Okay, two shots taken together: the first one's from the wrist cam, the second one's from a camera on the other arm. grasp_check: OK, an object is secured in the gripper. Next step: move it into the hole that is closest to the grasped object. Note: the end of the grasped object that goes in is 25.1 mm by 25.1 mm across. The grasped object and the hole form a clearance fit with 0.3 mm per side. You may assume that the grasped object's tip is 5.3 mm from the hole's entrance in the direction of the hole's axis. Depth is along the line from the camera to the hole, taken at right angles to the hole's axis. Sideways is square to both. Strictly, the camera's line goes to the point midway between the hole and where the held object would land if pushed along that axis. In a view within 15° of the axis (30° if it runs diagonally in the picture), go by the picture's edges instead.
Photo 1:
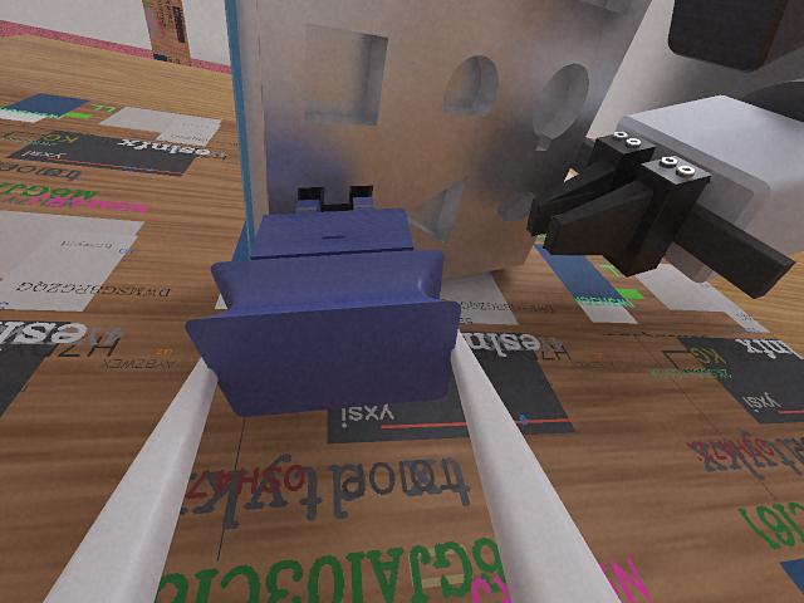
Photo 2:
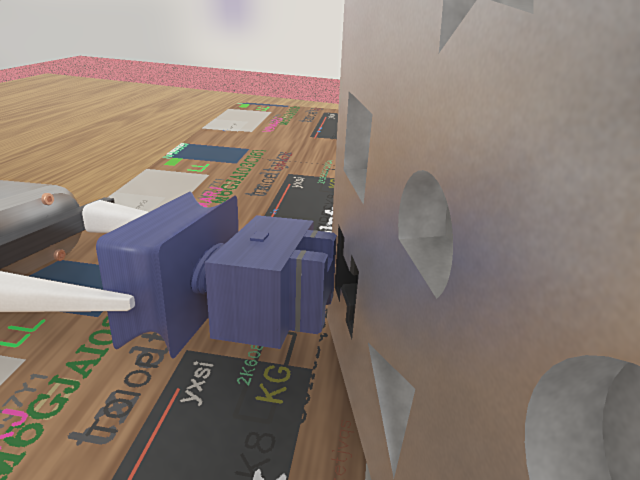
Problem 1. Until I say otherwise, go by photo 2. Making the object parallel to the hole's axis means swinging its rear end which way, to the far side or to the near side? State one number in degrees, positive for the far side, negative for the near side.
-18

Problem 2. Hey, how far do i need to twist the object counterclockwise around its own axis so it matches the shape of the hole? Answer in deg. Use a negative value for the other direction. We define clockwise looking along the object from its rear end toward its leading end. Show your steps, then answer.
Across its leading end, its midline runs from (327, 312) to (331, 248)
Matched to the hole, that would run from (329, 308) to (329, 251)
So it's rolled about 11° counterclockwise
Final answer: -11

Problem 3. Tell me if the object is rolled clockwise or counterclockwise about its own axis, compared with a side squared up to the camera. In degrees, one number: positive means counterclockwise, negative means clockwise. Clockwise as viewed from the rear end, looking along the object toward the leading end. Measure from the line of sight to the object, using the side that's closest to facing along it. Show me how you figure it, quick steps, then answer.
Across its leading end, its midline runs from (327, 312) to (331, 248)
Square to the camera, that would run from (325, 317) to (333, 245)
So it's rolled about 27° clockwise
Final answer: -27

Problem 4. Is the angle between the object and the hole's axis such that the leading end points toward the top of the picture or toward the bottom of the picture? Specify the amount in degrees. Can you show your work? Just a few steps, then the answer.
Leading end at (329, 281)
50 mm back along its center line: (188, 264)
If it were straight, that would be at (171, 294)
The difference has a component of 30.5 px toward the top of the picture
At about 3.04 px/mm, that's 30.5 / 3.04 = 10.0 mm
Its rear end leans asin(10.0 / 50) = 12° that way, so its leading end points toward the bottom of the picture
Final answer: Down, 12 degrees
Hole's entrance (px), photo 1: (334, 222)
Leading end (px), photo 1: (339, 228)
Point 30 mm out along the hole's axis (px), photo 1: (367, 268)
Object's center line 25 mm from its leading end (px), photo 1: (338, 271)
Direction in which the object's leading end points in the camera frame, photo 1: [-0.11, -0.68, 0.73]
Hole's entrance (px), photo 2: (345, 280)
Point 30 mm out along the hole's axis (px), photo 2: (253, 288)
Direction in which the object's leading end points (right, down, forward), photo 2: [0.98, 0.10, -0.16]
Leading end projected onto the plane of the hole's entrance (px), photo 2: (345, 279)
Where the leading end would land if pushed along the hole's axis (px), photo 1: (334, 221)

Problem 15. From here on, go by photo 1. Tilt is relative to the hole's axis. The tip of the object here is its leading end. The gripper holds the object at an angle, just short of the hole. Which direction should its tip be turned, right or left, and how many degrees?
Left, 18 degrees

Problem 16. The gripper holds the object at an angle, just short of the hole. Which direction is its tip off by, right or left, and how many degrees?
Right, 18 degrees
